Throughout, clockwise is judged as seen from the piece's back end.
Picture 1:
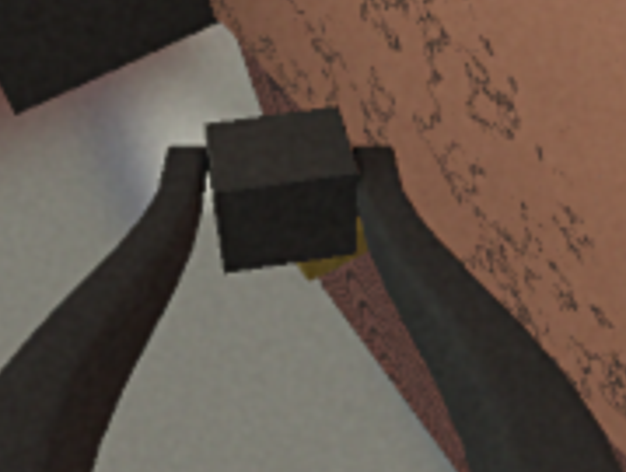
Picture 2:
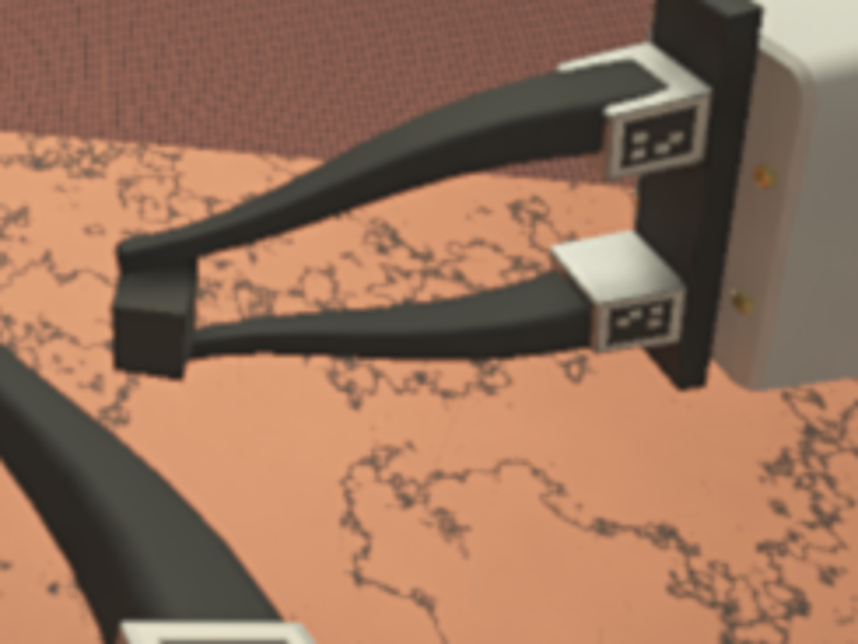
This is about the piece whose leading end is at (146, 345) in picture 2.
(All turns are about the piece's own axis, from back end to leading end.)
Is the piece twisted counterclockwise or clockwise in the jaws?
counterclockwise

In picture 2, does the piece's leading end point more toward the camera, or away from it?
toward

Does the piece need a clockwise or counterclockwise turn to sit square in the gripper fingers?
clockwise

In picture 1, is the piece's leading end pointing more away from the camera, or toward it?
away
